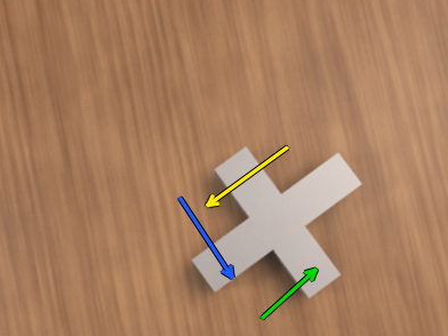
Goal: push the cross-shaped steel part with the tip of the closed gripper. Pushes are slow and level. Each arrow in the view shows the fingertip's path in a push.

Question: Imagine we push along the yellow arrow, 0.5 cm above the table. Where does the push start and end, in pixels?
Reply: From [286, 147] to [207, 205]

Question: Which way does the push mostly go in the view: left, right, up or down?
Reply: left

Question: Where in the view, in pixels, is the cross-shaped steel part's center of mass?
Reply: [275, 222]

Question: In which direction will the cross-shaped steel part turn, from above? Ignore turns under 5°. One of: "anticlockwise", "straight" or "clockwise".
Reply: anticlockwise
